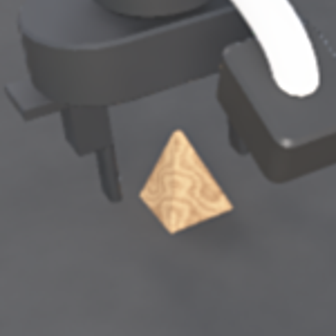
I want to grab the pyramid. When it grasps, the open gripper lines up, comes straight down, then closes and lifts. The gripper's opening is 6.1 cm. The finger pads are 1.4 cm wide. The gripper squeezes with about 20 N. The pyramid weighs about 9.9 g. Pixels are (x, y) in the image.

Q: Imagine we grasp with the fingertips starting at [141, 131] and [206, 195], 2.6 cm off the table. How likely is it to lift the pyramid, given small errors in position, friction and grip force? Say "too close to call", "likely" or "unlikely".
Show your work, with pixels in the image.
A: Way in: clear.
The fingers overlap it by 1.5 cm from their tips.
Width at the pads: 1.2 cm
Once gripped, the pads press on it about 20° from head-on.
Weight: about 9.9 g
Center of mass: [183, 183], 0.2 cm horizontally from the middle of where it's gripped
The pads can hold that.
Answer: likely
